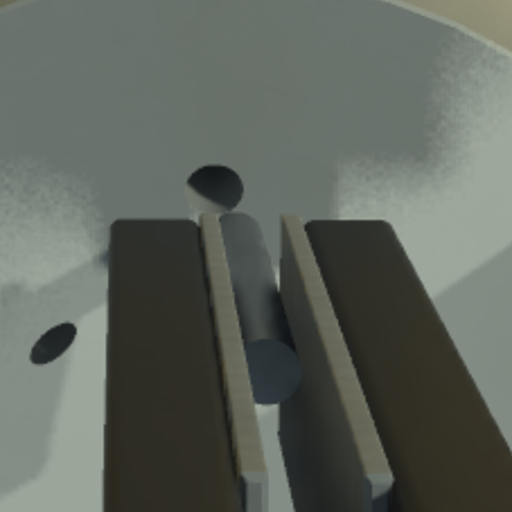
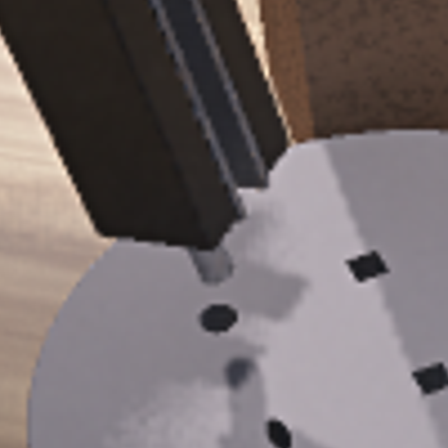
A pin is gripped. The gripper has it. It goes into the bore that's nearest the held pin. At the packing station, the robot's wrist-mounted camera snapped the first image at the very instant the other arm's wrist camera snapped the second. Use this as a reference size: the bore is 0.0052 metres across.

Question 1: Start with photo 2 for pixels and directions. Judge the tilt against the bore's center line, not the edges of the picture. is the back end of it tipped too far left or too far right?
left

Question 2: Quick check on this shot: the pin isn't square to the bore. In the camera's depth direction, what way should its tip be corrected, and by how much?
Away from the camera, 8.1°

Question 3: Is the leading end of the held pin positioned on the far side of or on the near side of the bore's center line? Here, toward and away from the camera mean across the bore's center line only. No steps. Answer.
Far side

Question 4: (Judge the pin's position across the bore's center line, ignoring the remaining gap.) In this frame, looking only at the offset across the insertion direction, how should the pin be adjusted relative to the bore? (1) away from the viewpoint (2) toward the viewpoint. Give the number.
2
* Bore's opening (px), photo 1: (214, 190)
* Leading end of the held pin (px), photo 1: (235, 238)
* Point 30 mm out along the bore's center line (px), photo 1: (238, 405)
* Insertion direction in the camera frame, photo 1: [0.05, -0.37, 0.93]
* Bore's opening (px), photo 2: (218, 318)
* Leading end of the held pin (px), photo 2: (217, 272)
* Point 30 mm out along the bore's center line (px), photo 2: (184, 150)
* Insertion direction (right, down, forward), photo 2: [0.03, 0.59, 0.81]
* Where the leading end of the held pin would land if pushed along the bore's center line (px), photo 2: (224, 312)
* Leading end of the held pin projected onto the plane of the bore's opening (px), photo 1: (229, 192)

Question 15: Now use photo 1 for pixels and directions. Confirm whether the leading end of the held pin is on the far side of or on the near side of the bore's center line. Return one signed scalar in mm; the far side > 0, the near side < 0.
0
